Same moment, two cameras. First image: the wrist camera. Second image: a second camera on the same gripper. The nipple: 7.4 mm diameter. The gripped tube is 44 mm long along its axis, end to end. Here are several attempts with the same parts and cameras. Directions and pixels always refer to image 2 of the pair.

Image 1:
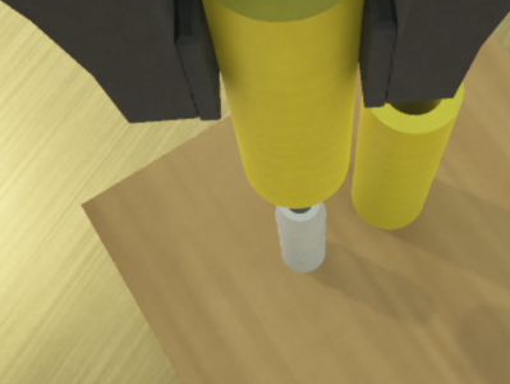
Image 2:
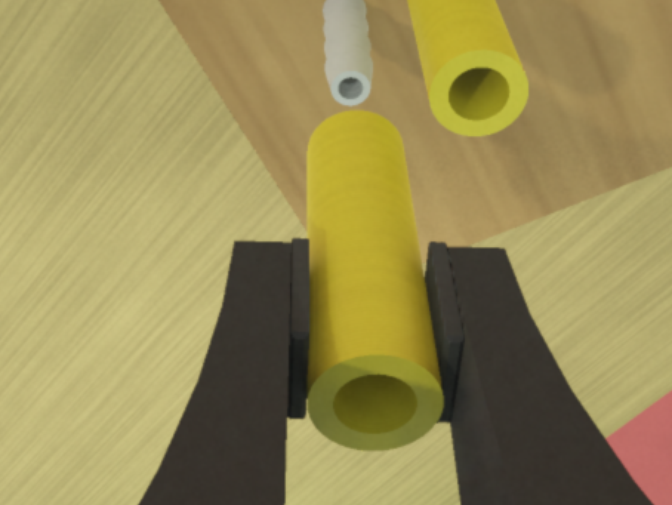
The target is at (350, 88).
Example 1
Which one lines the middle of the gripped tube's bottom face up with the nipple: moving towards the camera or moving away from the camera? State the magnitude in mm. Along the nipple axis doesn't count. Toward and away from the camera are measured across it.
0 mm
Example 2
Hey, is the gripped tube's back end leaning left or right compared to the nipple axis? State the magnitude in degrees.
0.0°
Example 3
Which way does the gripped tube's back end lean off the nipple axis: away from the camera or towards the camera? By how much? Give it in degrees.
0.0°
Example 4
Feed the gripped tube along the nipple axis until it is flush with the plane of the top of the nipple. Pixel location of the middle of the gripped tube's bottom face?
(350, 88)

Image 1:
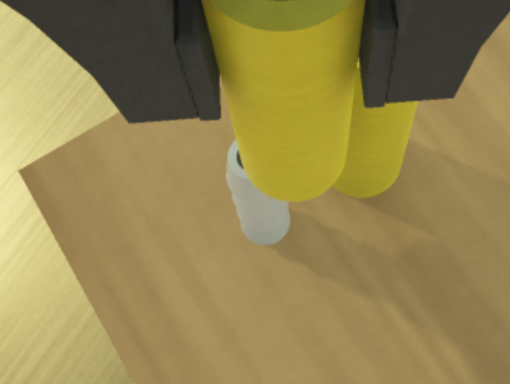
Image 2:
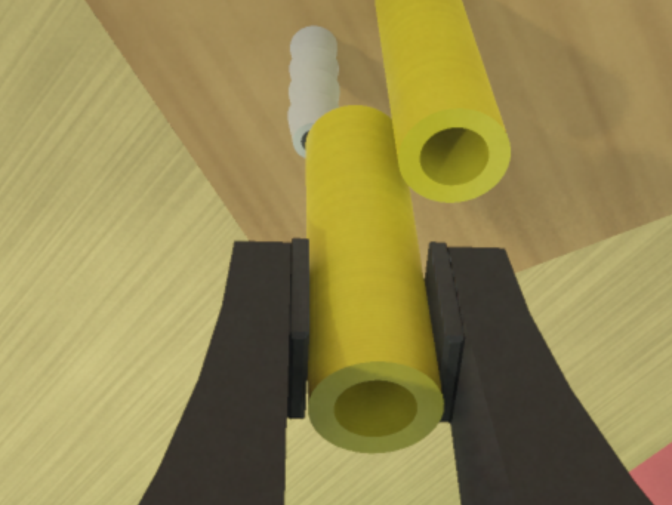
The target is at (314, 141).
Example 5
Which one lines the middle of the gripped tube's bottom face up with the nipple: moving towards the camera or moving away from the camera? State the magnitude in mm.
0 mm
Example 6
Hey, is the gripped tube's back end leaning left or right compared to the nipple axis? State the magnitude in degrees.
right, 0.3°
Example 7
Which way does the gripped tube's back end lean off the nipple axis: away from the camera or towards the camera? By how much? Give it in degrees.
away, 2.0°
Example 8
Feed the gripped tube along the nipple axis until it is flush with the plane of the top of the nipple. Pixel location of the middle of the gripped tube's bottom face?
(353, 142)

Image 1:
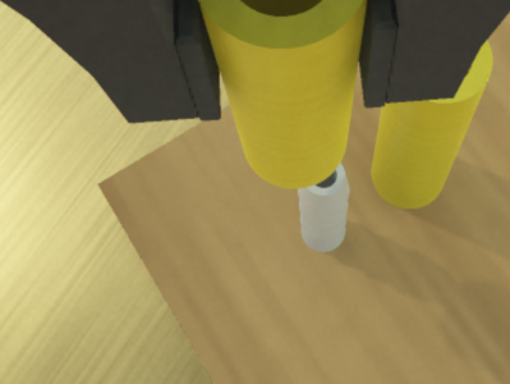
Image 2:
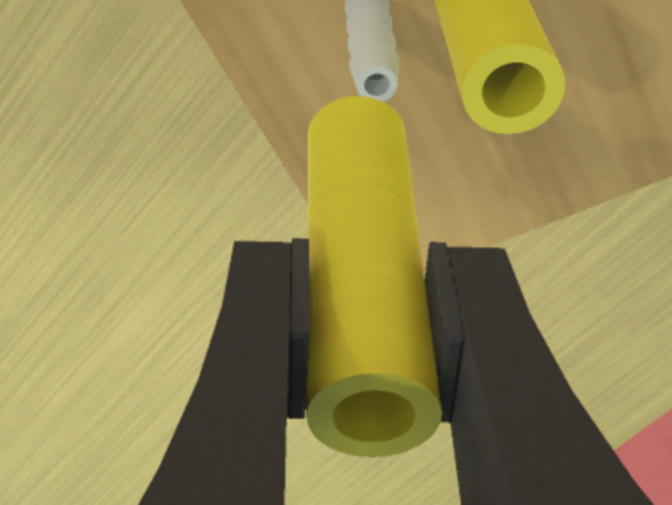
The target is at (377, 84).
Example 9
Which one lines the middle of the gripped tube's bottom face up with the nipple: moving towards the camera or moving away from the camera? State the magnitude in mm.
away, 1 mm
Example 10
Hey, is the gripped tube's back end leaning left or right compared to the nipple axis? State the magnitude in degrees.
left, 0.8°
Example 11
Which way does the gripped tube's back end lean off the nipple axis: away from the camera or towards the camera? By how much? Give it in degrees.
away, 5.5°
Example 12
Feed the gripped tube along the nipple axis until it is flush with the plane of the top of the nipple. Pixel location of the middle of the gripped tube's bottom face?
(352, 83)

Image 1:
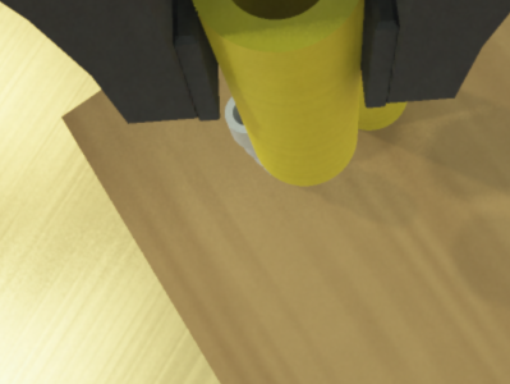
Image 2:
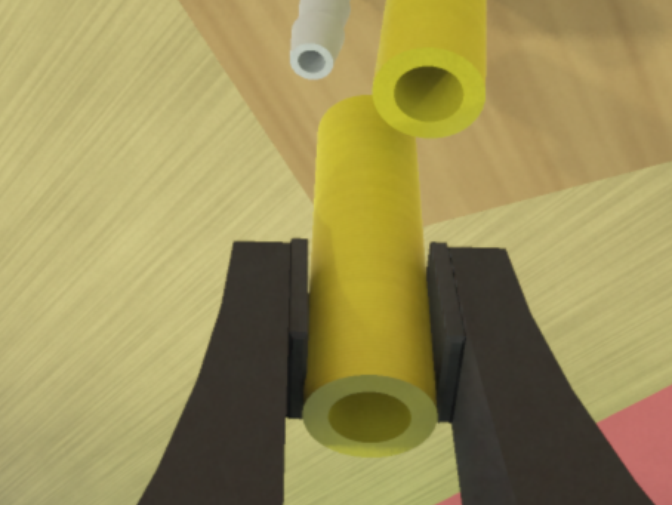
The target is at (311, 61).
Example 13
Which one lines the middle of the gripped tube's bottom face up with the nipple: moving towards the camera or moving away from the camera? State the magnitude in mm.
towards, 5 mm
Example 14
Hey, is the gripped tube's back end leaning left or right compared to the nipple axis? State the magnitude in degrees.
right, 5.6°
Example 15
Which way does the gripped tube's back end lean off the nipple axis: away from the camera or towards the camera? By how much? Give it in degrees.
towards, 2.4°
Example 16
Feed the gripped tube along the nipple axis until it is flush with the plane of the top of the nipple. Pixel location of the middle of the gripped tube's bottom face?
(371, 102)

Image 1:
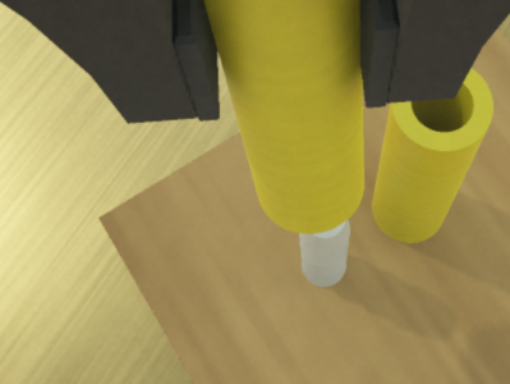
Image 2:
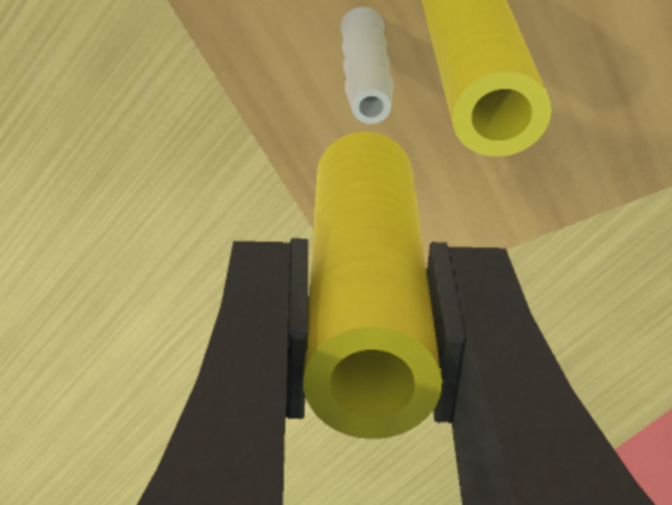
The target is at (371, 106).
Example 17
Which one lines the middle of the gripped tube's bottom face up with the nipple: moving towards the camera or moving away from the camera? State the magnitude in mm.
towards, 1 mm
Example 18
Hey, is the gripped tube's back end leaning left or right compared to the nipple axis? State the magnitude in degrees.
left, 1.2°
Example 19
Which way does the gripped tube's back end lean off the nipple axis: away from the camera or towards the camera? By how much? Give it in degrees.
towards, 8.0°
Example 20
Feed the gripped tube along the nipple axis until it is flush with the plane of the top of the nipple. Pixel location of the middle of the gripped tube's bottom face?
(359, 111)
